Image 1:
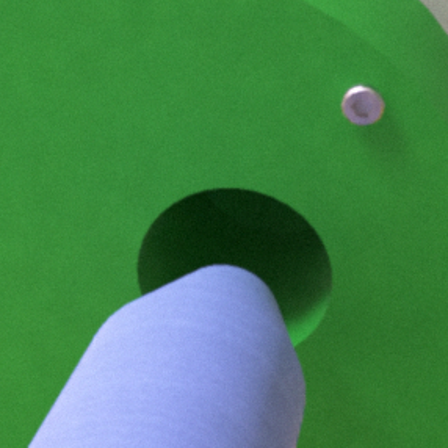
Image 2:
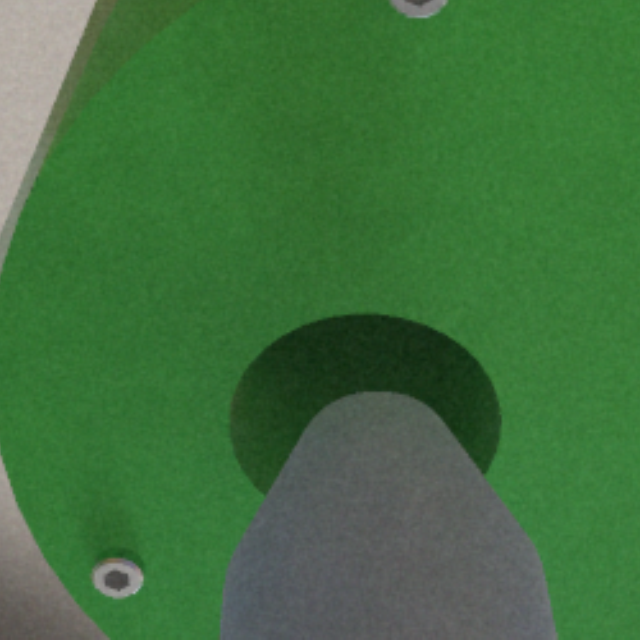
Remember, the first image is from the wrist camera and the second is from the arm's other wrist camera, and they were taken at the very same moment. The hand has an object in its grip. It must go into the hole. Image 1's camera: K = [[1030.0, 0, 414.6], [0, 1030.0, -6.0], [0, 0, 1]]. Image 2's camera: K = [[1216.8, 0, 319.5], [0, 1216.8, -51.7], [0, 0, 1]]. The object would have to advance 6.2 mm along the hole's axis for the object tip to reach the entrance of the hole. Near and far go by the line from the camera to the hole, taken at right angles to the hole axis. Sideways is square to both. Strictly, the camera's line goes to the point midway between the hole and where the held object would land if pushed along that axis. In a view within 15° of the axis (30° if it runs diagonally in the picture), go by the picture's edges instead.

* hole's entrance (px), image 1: (234, 276)
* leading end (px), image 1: (225, 313)
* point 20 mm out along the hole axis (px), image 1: (206, 354)
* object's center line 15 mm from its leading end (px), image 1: (200, 373)
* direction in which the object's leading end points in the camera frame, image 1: [0.05, -0.27, 0.96]
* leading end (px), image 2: (376, 451)
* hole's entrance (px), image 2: (364, 426)
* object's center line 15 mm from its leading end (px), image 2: (382, 567)
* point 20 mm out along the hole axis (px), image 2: (368, 572)
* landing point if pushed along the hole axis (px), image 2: (374, 410)
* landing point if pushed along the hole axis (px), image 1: (233, 290)

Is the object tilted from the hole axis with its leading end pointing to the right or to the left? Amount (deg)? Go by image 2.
1° left

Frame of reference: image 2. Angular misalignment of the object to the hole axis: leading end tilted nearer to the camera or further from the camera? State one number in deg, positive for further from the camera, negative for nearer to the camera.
-1

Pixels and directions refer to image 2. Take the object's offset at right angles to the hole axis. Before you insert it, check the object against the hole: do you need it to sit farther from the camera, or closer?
Farther

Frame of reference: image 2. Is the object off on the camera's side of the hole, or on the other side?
the camera's side
